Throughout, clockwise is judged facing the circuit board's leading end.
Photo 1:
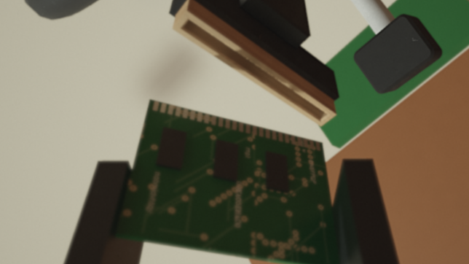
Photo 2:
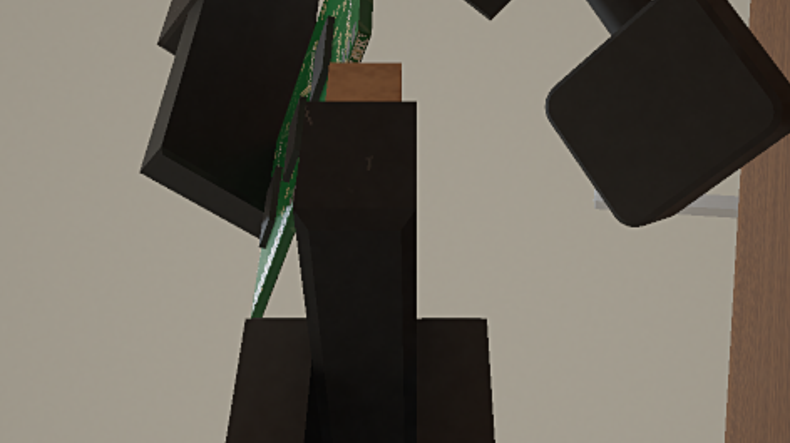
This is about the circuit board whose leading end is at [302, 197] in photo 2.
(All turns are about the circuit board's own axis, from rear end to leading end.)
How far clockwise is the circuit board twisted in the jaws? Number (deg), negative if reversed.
-20
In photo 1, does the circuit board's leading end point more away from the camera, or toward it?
away
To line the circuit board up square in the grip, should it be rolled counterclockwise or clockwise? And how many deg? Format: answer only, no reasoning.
clockwise, 20°
